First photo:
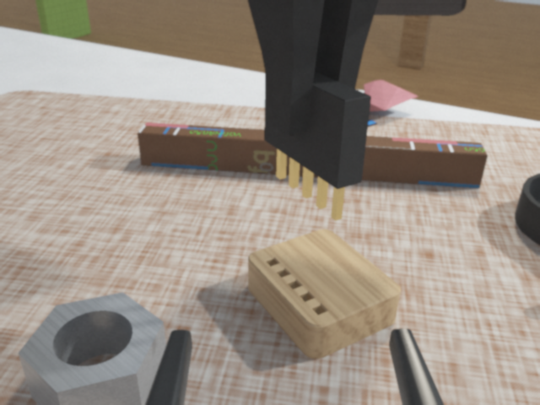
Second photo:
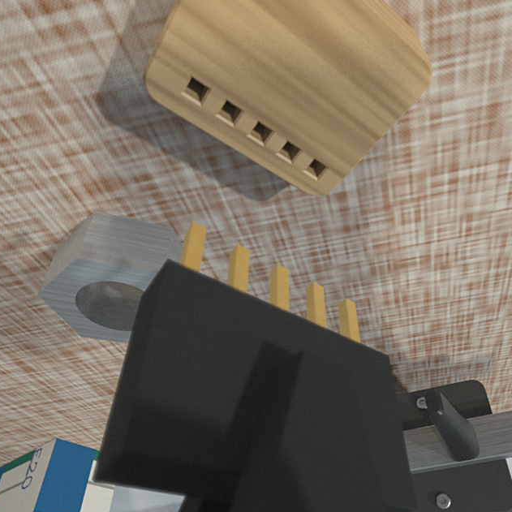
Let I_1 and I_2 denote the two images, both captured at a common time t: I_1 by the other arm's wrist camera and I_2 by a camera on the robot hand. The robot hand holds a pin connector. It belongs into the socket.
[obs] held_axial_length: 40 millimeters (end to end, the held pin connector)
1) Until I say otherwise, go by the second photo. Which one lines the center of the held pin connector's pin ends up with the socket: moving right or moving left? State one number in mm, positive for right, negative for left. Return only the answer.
-4
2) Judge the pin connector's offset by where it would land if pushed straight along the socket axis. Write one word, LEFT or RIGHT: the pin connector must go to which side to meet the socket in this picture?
LEFT
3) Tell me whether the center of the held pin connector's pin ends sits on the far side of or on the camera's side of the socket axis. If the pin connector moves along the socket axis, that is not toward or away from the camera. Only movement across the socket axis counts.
far side
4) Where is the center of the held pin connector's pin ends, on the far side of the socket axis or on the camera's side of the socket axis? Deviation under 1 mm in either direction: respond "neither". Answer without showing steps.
far side
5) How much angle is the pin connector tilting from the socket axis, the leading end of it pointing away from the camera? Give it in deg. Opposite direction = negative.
1
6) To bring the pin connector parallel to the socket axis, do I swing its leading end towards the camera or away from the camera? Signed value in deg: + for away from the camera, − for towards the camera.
-1
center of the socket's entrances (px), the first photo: (294, 284)
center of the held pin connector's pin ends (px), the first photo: (306, 196)
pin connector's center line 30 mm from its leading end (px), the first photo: (312, 109)
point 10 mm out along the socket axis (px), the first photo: (295, 262)
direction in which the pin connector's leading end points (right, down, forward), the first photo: [-0.02, 0.87, 0.49]
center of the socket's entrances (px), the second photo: (260, 133)
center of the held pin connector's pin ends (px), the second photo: (279, 270)
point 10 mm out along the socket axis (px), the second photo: (259, 158)
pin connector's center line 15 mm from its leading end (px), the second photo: (278, 337)
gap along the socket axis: 41 mm
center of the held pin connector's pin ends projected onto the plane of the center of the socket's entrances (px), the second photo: (278, 146)
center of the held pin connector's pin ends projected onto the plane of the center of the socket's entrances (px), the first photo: (301, 291)
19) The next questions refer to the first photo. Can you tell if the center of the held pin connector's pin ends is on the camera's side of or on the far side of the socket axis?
camera's side
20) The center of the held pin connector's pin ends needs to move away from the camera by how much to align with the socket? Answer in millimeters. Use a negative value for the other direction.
4
